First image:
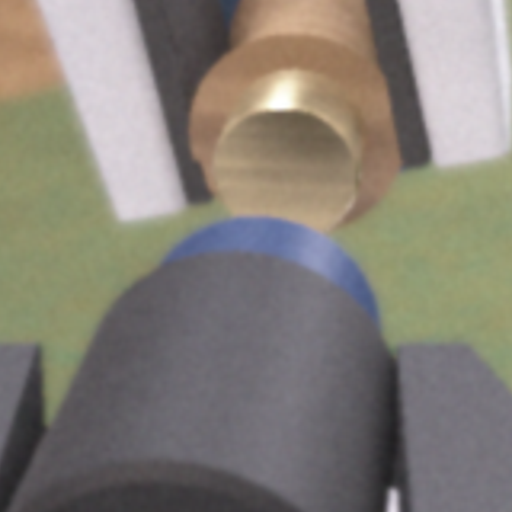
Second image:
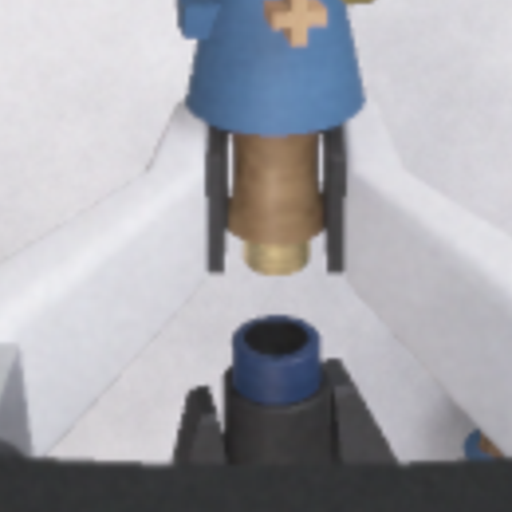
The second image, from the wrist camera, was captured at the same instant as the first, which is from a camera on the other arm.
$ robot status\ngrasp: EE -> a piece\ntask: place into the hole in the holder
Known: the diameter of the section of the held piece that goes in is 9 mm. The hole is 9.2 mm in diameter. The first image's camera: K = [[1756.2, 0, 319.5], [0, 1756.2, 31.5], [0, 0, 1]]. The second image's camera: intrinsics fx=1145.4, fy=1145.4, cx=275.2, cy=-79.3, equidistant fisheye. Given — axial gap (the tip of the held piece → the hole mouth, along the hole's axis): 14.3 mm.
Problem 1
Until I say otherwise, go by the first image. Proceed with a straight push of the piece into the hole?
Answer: Not yet. Move the piece 1.2 mm right and 2.2 mm to the far side. Then slide it straight in.
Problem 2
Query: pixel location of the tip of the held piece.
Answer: (285, 173)
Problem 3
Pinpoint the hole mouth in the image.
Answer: (262, 322)
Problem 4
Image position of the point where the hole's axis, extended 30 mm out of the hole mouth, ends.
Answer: (321, 119)
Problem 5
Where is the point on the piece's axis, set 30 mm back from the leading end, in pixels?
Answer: (331, 20)
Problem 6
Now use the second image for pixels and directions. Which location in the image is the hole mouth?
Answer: (276, 337)
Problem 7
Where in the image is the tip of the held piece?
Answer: (276, 260)
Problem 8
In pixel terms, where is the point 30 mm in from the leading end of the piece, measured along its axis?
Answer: (275, 50)
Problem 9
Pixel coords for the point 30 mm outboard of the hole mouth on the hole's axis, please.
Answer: (276, 146)
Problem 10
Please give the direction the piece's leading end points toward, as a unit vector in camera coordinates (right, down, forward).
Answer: [0.01, 0.97, 0.23]
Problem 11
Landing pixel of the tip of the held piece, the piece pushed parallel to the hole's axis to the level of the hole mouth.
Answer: (276, 347)
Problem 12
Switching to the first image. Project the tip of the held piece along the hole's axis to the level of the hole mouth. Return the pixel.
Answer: (251, 279)
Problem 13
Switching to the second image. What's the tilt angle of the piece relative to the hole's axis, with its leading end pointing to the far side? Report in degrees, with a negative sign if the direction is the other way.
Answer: 0.2
